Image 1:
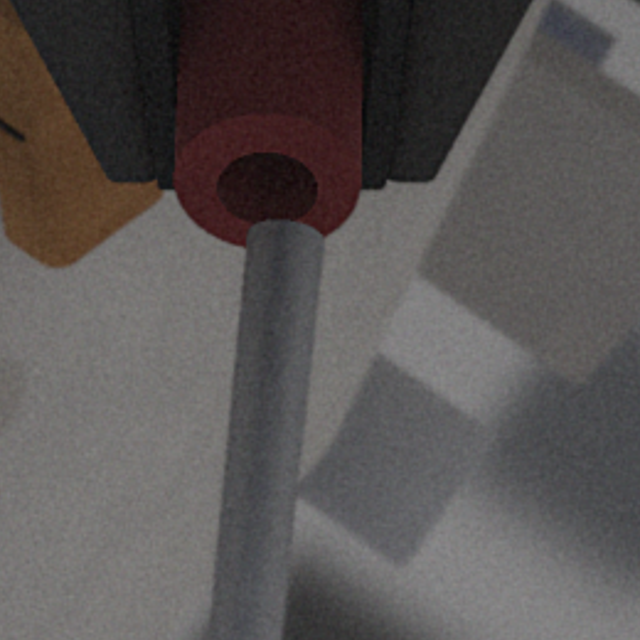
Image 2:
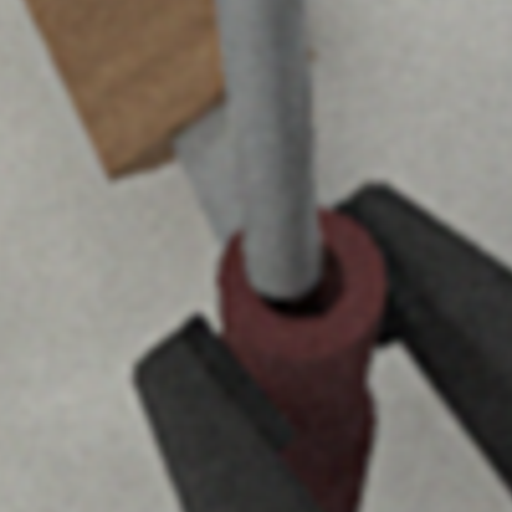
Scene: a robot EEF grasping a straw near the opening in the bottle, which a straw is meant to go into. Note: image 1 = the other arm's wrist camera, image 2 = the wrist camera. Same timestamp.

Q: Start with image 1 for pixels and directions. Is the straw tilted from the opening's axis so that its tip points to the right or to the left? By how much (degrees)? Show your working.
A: Tip at [286, 239]
30 mm back along its center line: [247, 616]
If it were straight, that would be at [277, 617]
The difference has a component of 30.7 px to the left
At about 12.65 px/mm, that's 30.7 / 12.65 = 2.4 mm
Its tail end leans asin(2.4 / 30) = 5° that way, so its tip points to the right
So: 5 degrees right

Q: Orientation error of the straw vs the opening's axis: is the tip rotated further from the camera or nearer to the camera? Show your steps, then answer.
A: If it were straight, the straw would be seen about 55° from end-on
It's seen about 66° from end-on
Its tail end leans 66 - 55 = 11° further from the camera, so its tip points nearer to the camera
So: Nearer

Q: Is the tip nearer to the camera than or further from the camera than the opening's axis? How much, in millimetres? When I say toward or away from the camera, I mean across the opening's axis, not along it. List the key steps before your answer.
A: Image 1: tip at [286, 239], opening at [267, 191]
Image 2: tip at [283, 266], opening at [300, 278]
Let g be the gap along the axis, d the offset away from image 1's camera, and s the offset to the right in image 1
s ≈ 1.6 mm
In image 1 it looks 3.2 mm out along the axis: 0.79 g + 0.61 d - 0.01 s = 3.2
In image 2 it looks -1.5 mm across the axis (right is positive): -0.68 d - 0.73 s = -1.5
Solving: g = 3.7 mm, d = 0.5 mm
So: 0.5 mm further
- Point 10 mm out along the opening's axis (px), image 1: [264, 312]
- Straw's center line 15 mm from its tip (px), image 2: [273, 148]
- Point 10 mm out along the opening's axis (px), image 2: [303, 225]
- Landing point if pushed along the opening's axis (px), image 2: [283, 285]
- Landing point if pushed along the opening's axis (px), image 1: [287, 196]
